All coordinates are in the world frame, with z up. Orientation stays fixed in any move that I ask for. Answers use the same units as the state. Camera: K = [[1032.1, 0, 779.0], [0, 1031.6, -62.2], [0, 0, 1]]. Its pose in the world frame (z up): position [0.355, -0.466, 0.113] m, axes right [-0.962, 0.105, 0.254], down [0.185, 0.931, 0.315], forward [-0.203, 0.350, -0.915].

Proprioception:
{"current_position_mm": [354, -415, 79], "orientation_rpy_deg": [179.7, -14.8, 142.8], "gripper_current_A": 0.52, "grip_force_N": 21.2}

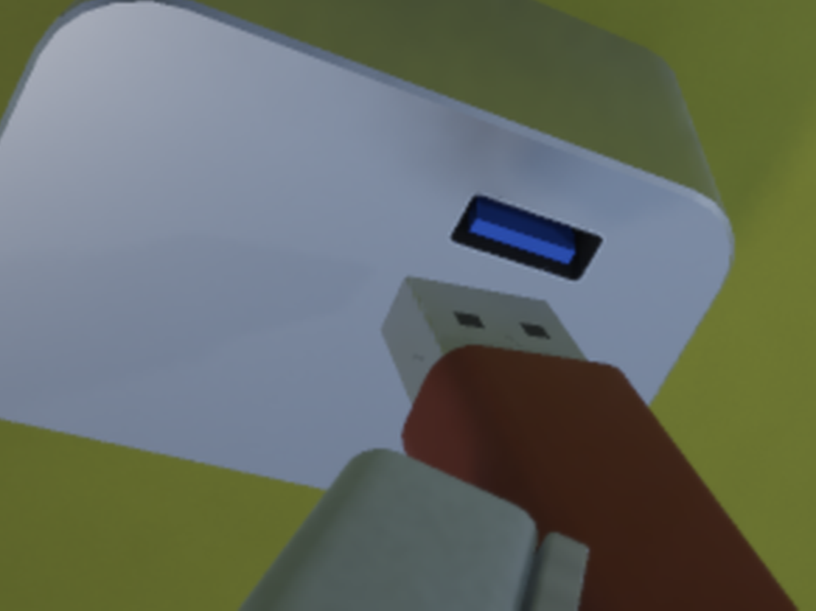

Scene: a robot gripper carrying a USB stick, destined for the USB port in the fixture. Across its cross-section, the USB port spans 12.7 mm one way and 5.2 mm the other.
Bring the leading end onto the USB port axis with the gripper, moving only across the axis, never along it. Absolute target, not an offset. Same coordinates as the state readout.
[350, -412, 79]
